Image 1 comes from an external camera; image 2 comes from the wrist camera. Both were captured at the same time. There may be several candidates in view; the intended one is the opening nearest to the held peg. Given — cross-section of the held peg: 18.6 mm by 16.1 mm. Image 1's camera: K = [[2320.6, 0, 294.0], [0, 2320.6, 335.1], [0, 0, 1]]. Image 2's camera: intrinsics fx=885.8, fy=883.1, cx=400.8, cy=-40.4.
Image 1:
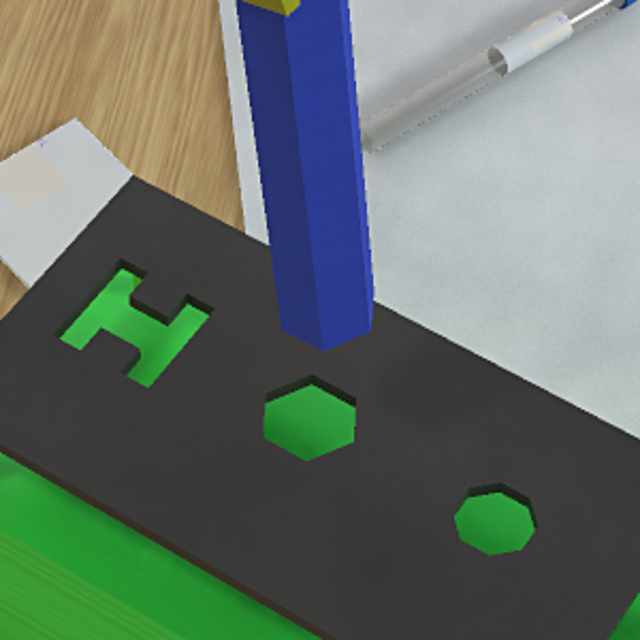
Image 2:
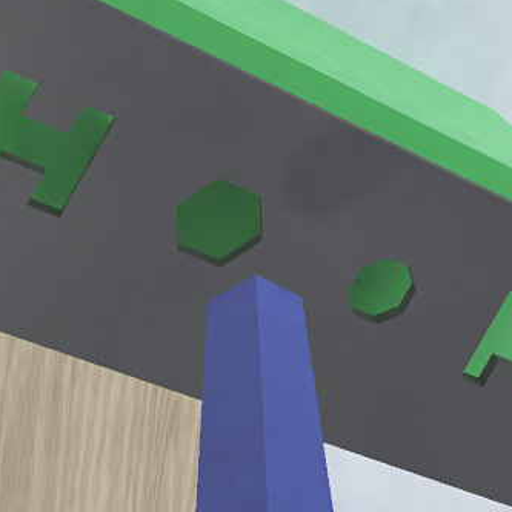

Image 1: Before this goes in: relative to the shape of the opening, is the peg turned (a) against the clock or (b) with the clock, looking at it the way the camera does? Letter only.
b
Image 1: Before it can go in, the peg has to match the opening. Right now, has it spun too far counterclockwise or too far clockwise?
clockwise
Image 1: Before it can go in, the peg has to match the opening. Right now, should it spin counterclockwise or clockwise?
counterclockwise
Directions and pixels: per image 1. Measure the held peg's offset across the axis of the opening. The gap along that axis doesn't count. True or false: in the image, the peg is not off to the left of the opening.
True
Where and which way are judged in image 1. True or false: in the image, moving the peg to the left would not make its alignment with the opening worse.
True
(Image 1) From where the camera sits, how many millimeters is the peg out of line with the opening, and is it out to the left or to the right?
3 mm, to the right
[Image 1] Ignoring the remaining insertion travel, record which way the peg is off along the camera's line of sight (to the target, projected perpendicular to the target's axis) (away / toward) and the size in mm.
Toward, 2 mm
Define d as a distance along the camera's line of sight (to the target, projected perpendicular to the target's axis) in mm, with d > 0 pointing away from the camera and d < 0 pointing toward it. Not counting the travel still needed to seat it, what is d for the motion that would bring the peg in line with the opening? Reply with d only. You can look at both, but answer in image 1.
2
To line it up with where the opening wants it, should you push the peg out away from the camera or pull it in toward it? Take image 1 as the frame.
Push out
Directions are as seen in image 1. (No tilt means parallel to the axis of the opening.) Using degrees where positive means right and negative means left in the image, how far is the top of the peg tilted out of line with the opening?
-5°
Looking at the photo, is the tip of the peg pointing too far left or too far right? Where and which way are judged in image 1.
It's pointing too far right.
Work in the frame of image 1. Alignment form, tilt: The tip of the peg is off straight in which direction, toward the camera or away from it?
The tip is off straight by 3° toward the camera.
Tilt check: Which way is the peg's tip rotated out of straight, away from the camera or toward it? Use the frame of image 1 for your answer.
The tip is rotated 3° toward the camera.
